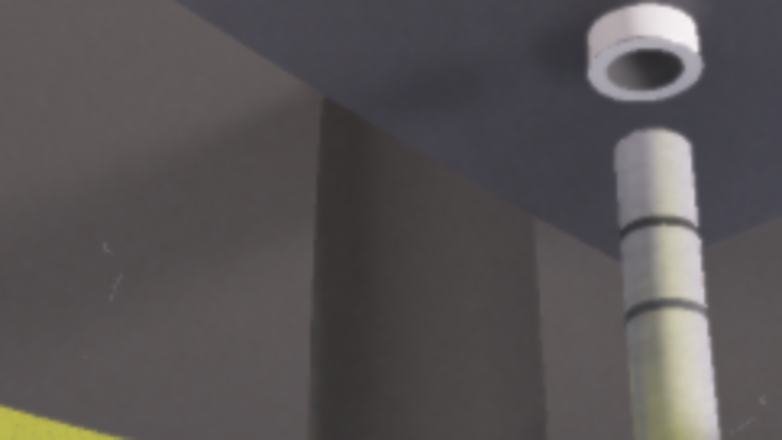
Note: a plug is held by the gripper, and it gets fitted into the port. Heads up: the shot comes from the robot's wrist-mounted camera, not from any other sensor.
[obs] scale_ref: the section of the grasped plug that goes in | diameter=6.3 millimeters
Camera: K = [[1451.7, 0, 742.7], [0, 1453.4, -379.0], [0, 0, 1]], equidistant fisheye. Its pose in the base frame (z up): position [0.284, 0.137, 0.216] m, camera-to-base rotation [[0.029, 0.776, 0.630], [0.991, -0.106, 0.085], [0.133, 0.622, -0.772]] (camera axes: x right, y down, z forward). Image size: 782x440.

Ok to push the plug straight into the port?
Yes. It's lined up and straight, so slide it straight in.

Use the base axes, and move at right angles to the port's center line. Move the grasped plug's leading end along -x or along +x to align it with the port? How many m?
+x, 0.0002 m

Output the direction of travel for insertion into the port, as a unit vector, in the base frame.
[0.00, 0.00, -1.00]

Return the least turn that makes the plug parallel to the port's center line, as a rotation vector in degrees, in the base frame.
[-2, 0, 0]

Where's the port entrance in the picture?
(645, 69)

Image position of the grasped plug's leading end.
(651, 141)

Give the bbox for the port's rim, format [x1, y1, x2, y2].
[606, 47, 684, 91]

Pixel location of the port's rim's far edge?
(647, 90)

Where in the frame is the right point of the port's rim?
(684, 65)

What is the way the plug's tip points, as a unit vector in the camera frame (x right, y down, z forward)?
[-0.10, -0.62, 0.78]

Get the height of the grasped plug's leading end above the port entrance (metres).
0.0075 m

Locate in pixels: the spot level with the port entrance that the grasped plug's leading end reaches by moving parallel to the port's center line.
(643, 69)

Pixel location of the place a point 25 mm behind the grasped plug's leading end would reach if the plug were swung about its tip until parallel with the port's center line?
(684, 411)
